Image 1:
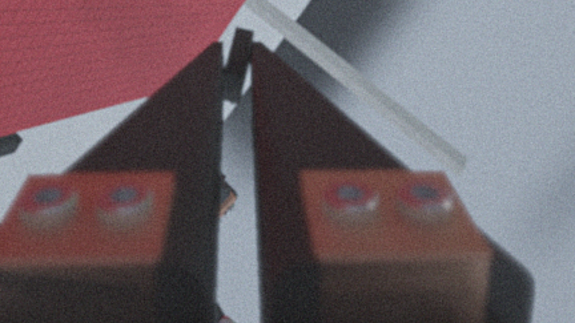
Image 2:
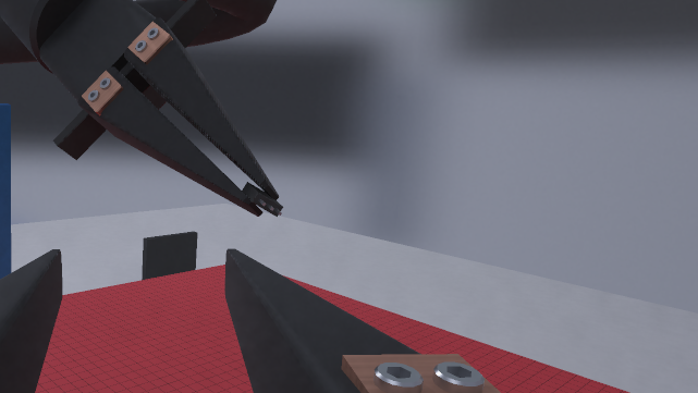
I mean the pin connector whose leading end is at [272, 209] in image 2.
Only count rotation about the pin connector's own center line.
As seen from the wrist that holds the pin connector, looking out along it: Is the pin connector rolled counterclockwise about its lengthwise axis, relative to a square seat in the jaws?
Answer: no

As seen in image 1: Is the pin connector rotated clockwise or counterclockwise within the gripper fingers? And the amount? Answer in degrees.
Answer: 14.1° clockwise

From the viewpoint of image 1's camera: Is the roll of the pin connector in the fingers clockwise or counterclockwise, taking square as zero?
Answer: clockwise
